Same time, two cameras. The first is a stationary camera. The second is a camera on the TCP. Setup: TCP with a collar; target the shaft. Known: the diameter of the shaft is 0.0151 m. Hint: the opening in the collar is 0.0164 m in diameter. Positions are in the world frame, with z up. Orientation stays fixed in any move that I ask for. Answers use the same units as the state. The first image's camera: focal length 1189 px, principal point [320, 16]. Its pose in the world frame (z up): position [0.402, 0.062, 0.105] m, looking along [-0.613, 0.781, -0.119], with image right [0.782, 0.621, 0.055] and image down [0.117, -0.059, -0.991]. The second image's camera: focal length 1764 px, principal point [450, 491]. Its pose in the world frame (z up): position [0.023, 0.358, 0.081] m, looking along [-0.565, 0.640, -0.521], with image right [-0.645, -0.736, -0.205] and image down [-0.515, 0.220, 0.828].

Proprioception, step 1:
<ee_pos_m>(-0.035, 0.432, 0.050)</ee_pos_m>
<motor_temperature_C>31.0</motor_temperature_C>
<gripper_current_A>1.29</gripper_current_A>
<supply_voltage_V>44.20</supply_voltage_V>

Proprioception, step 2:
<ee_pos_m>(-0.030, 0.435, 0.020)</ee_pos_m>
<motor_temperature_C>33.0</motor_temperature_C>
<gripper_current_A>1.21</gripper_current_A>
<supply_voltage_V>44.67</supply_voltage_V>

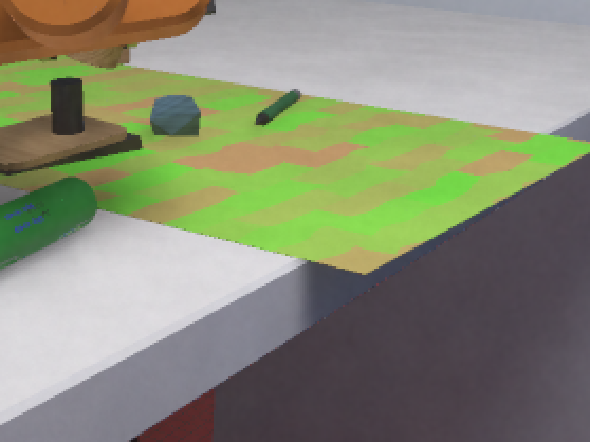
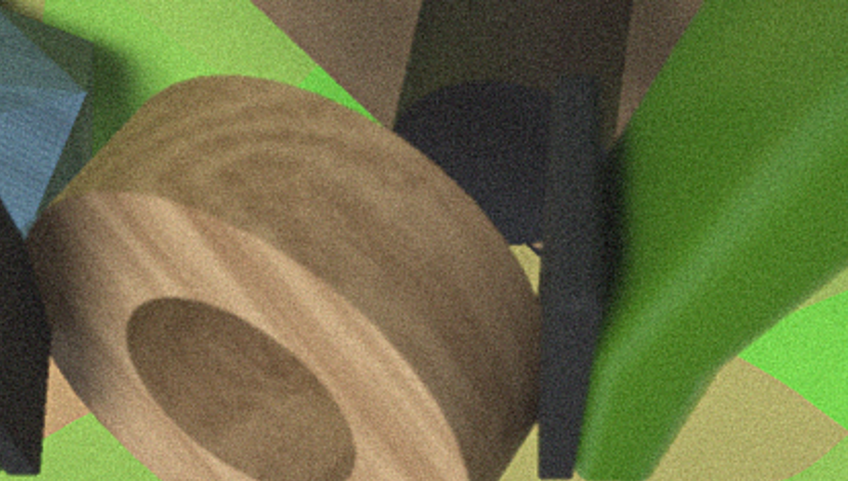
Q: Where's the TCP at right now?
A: (-0.030, 0.435, 0.020)

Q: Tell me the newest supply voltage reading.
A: 44.67 V
